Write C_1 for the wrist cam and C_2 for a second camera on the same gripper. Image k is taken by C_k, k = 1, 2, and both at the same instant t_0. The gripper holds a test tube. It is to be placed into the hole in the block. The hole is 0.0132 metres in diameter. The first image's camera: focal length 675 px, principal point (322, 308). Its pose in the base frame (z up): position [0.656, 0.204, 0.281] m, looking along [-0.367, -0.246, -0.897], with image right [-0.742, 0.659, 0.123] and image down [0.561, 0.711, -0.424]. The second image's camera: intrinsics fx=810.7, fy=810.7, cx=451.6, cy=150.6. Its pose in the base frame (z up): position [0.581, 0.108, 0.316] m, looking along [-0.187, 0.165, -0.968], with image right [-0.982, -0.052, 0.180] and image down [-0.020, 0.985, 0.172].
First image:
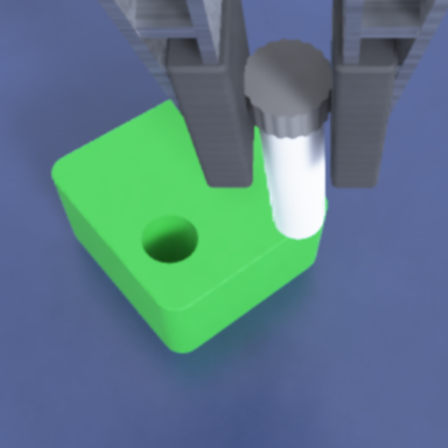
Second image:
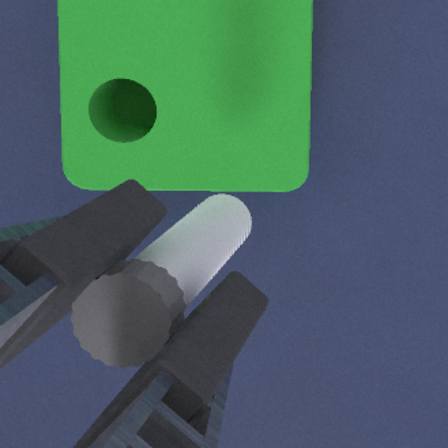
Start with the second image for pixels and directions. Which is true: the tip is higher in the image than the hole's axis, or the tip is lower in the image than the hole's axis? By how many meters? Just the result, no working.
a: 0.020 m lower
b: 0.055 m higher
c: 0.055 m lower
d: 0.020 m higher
a

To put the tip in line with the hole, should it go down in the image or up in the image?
up

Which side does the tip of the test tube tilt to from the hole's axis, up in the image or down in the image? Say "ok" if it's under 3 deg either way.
ok

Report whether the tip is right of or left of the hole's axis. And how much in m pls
right, 0.020 m

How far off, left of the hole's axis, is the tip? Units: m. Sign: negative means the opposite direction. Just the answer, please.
-0.020

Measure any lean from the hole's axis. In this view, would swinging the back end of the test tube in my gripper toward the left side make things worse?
Yes

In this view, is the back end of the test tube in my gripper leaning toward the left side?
Yes

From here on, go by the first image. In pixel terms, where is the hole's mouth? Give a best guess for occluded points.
(170, 238)

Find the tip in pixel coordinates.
(298, 217)

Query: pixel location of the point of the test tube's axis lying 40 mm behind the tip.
(290, 114)

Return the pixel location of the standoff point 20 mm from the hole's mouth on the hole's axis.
(162, 188)

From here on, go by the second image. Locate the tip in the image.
(225, 220)

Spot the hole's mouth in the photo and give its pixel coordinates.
(122, 110)

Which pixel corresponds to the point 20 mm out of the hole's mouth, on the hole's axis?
(99, 124)

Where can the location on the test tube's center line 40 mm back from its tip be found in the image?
(148, 294)

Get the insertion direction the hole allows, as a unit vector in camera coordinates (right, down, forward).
[-0.18, -0.17, 0.97]

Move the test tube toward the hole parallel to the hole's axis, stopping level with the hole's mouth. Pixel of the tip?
(230, 204)

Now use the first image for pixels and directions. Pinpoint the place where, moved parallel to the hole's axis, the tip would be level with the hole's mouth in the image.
(293, 247)
